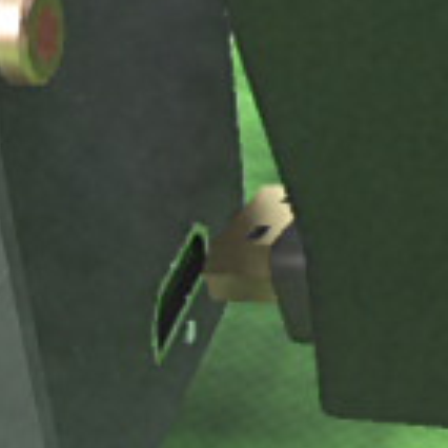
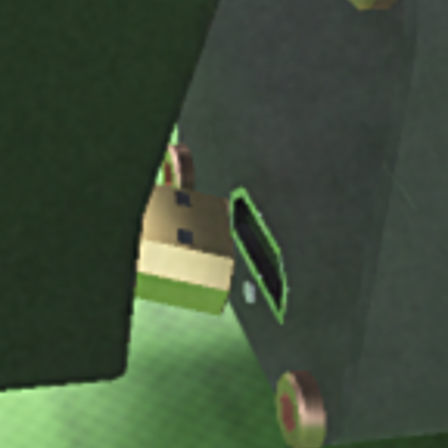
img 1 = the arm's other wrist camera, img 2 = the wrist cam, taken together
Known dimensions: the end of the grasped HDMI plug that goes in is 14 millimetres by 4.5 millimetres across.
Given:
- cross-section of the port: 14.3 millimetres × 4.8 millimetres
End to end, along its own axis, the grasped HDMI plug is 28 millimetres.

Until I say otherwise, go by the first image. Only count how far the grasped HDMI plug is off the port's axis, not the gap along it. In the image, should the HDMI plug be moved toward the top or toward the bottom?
Bottom
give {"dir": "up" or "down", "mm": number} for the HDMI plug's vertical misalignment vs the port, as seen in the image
{"dir": "up", "mm": 5}
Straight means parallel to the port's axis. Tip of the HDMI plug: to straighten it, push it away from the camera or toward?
Toward
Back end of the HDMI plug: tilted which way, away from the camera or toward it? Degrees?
Toward the camera, 18°
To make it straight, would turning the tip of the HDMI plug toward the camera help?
Yes
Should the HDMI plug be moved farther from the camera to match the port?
No
